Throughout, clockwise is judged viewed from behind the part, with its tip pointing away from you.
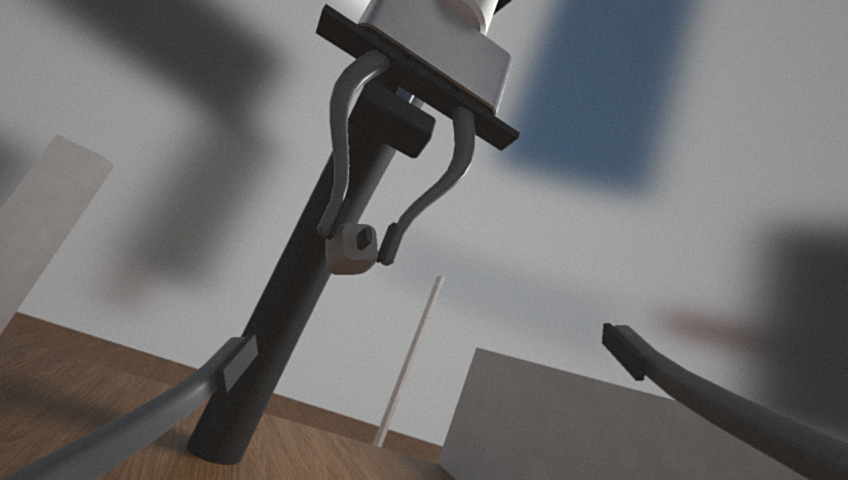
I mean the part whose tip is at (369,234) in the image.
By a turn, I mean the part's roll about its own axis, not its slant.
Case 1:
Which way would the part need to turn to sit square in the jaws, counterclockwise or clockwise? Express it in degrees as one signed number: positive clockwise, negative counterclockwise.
-26
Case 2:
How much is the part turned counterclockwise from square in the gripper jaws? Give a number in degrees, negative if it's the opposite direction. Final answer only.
-26
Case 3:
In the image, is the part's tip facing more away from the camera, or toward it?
Toward
